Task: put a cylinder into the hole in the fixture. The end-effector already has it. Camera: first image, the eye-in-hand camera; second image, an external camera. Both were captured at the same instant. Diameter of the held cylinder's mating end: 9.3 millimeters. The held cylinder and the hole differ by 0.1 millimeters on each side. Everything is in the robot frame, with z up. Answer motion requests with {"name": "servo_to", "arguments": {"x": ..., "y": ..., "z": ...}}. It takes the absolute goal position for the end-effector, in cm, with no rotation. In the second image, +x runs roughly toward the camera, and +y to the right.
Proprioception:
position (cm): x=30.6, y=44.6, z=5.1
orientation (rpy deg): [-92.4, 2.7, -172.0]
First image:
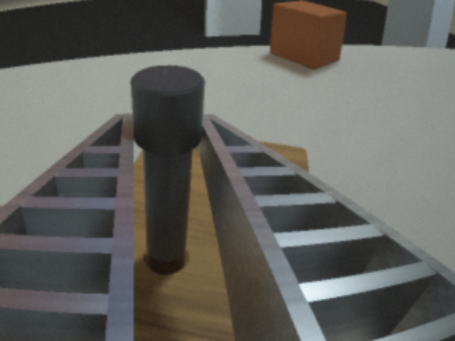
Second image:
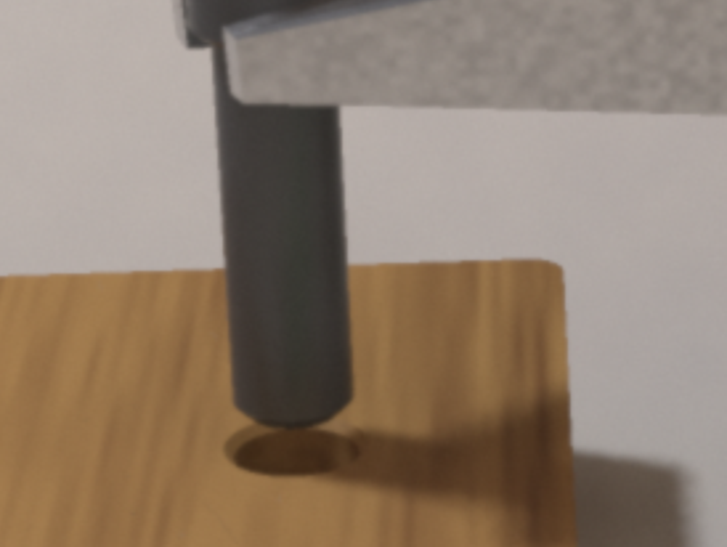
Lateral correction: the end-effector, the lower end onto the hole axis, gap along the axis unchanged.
{"name": "servo_to", "arguments": {"x": 30.6, "y": 44.6, "z": 5.1}}
